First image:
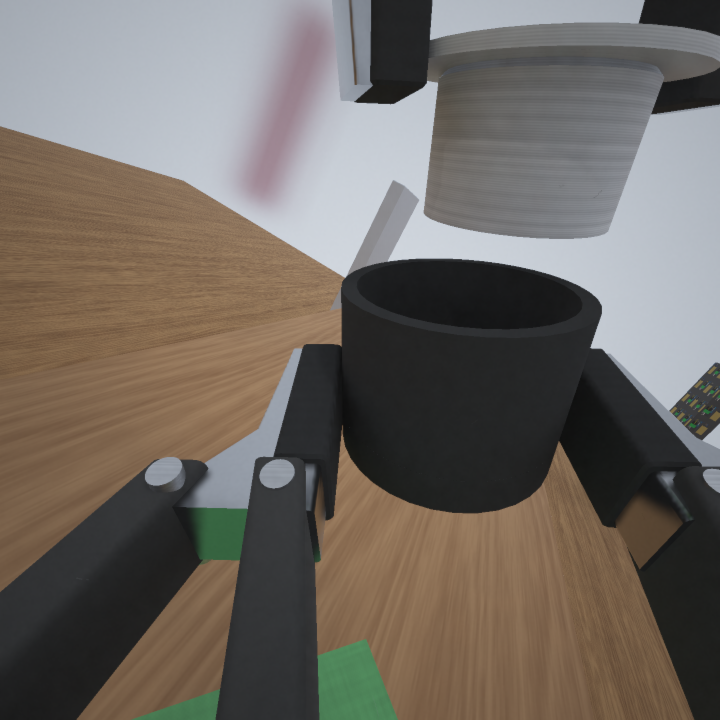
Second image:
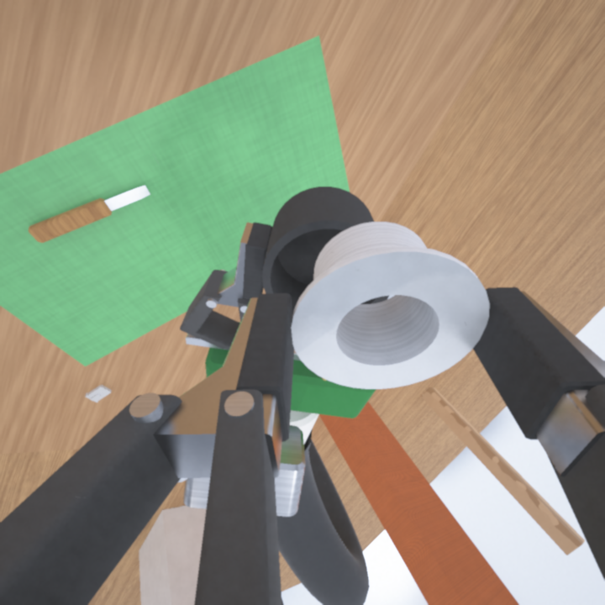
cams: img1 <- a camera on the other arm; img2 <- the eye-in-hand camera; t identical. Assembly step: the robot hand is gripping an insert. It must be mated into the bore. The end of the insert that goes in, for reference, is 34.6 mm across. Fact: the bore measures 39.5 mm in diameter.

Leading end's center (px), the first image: [510, 217]
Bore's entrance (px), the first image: [462, 286]
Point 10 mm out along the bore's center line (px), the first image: [471, 230]
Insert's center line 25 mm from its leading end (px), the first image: [546, 59]
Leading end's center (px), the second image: [370, 273]
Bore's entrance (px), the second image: [326, 281]
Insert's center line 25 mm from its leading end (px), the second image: [386, 333]
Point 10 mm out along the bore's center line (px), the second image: [327, 298]
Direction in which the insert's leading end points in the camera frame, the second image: [0.00, -0.65, 0.76]
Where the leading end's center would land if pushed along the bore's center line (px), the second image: [365, 256]
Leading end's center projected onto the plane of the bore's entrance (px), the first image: [500, 270]
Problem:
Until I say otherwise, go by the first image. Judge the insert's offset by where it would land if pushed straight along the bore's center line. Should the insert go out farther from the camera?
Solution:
No
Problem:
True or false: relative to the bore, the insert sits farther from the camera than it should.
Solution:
True
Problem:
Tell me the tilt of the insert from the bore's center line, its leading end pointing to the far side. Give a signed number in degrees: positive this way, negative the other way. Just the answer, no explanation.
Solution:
2.7
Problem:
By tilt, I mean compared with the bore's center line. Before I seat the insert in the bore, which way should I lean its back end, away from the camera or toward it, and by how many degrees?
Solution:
Away from the camera, by 2.7 degrees.
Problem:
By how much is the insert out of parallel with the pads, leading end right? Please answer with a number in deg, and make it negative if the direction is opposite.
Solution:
-0.5
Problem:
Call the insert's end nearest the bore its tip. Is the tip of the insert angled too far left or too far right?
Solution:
Too far left
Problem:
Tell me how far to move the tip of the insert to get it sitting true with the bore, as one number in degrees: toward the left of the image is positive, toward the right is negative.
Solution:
-2.1°
